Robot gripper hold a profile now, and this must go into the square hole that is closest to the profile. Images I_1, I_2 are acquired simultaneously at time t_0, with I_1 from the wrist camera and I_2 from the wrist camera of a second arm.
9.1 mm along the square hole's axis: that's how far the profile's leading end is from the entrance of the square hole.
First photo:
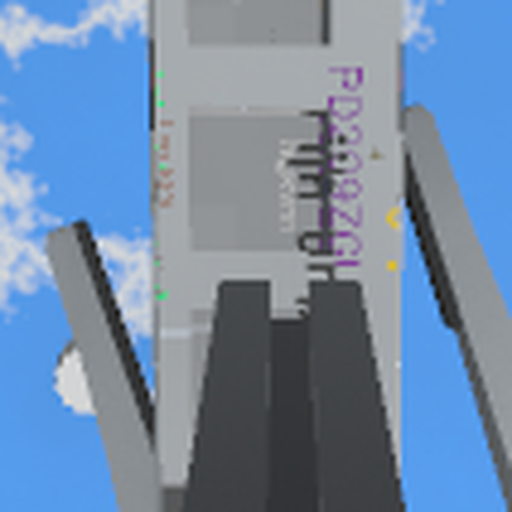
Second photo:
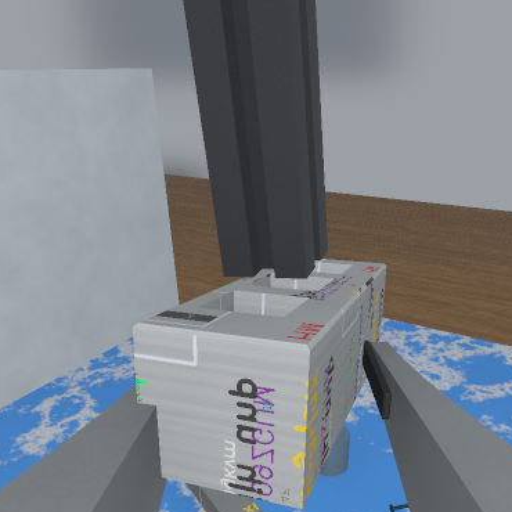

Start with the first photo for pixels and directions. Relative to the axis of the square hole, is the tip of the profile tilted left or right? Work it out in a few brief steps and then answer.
Tip at [289, 350]
50 mm back along its center line: [291, 452]
If it were straight, that would be at [317, 371]
The difference has a component of 25.7 px left
At about 8.53 px/mm, that's 25.7 / 8.53 = 3.0 mm
Its tail end leans asin(3.0 / 50) = 3° that way, so its tip points right
Answer: Right
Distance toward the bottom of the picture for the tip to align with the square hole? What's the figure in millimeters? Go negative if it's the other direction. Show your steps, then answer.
Tip at [289, 350], square hole at [261, 379]
Gap along the axis ≈ 9.1 mm
Pushed straight in, it lands at [285, 347]
Its miss has a component of 32.3 px toward the top of the picture
Scale that way ≈ 6.76 px/mm
Offset = 32.3 / 6.76 = 4.8 mm
Answer: 4.8
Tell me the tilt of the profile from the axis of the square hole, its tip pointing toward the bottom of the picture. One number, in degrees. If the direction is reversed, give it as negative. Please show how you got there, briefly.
Tip at [289, 350]
50 mm back along its center line: [291, 452]
If it were straight, that would be at [317, 371]
The difference has a component of 81.6 px toward the bottom of the picture
At about 8.56 px/mm, that's 81.6 / 8.56 = 9.5 mm
Its tail end leans asin(9.5 / 50) = 11° that way, so its tip points toward the top of the picture
Answer: -11
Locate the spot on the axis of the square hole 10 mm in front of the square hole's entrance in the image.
[264, 383]
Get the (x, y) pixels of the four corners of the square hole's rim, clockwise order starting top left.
[190, 308], [331, 308], [331, 448], [192, 449]
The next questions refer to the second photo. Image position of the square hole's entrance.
[256, 302]
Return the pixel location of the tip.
[278, 263]
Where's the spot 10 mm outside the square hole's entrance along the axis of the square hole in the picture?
[257, 260]
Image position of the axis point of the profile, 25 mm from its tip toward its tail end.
[267, 154]
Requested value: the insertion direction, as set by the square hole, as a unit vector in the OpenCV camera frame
[-0.03, 0.95, 0.30]
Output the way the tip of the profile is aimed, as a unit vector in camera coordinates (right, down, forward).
[0.09, 0.89, 0.45]
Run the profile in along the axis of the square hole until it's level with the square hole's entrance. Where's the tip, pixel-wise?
[277, 299]
